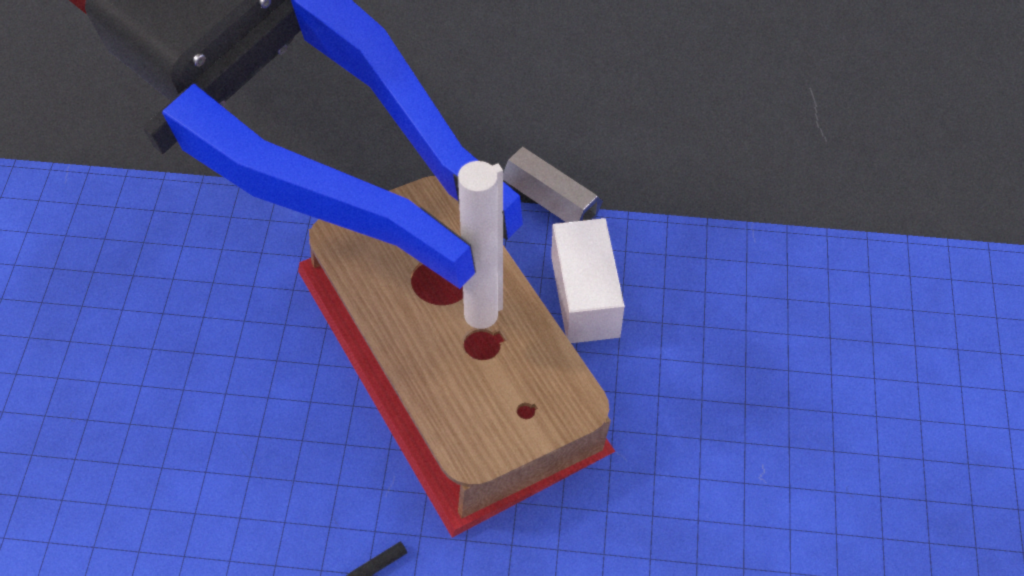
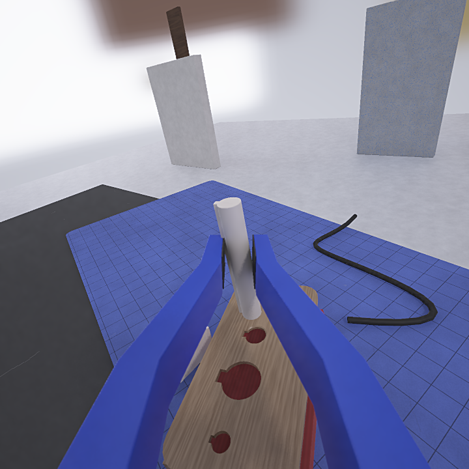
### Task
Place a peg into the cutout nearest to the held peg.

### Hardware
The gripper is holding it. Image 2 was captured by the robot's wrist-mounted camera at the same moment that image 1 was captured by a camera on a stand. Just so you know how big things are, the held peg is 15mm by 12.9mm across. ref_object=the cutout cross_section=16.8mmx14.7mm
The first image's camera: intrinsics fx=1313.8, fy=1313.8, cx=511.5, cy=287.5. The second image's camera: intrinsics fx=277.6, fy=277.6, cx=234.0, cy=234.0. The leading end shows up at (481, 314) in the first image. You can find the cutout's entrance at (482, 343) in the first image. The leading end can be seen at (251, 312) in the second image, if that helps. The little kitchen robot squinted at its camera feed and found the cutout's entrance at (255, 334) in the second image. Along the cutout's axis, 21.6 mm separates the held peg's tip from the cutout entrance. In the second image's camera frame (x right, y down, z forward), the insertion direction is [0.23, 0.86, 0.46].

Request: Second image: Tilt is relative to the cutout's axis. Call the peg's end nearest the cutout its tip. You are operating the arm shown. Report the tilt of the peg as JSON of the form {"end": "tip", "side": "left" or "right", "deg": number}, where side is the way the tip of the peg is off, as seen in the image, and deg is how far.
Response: {"end": "tip", "side": "left", "deg": 3}

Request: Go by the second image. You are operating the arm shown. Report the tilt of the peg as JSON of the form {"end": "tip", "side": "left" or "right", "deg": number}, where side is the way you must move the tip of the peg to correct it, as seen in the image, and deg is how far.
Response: {"end": "tip", "side": "right", "deg": 3}

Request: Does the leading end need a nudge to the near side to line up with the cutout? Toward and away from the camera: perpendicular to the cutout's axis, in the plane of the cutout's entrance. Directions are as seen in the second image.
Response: no

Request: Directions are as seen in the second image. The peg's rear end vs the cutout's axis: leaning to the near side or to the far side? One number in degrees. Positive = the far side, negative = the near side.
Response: -3

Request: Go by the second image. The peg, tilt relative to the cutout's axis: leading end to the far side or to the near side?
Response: far side

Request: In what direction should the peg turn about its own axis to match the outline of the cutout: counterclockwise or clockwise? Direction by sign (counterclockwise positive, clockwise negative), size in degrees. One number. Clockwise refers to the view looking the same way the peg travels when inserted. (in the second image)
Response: 2
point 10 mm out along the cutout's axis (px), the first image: (483, 329)
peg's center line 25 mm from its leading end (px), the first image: (480, 276)
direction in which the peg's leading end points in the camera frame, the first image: [-0.01, 0.58, 0.82]
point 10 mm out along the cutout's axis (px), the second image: (252, 324)
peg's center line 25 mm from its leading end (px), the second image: (246, 284)
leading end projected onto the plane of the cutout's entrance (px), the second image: (258, 334)
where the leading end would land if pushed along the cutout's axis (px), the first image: (478, 345)
